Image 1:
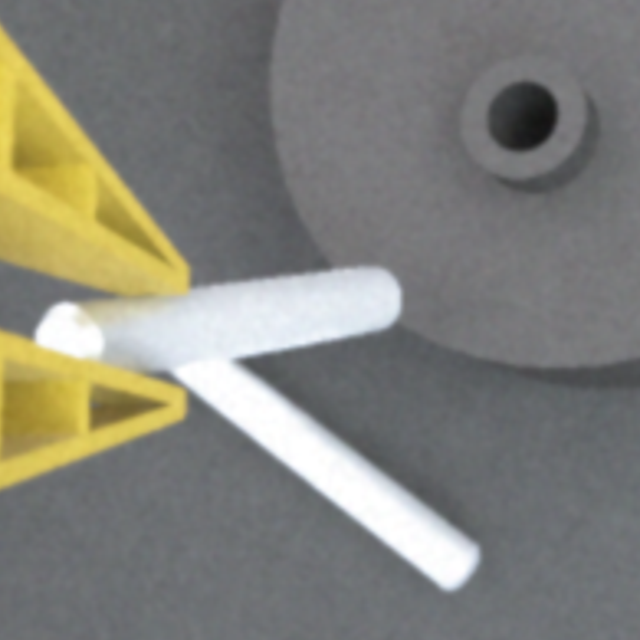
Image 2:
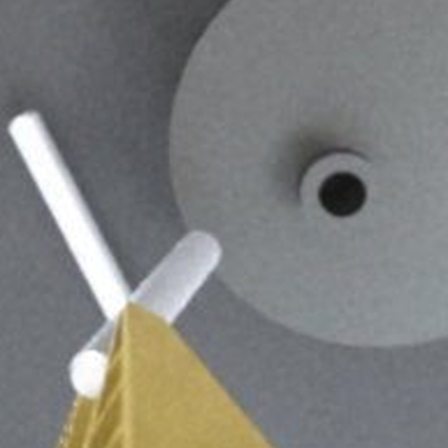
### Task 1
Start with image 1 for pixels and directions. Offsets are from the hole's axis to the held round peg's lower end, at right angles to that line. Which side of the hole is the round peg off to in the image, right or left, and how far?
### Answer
Left, 19.3 mm

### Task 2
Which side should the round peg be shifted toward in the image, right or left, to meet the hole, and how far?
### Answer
Right, 19.3 mm

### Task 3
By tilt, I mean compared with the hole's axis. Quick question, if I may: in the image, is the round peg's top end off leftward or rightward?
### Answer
It is off 12° leftward.

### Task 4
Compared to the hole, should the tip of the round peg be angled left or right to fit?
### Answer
Left.

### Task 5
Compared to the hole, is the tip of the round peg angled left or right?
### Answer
Right.

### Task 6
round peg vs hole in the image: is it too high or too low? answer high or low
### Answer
low

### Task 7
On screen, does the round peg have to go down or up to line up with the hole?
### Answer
Up

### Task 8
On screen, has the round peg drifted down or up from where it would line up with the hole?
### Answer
Down

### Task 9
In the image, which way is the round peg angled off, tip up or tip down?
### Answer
Tip up
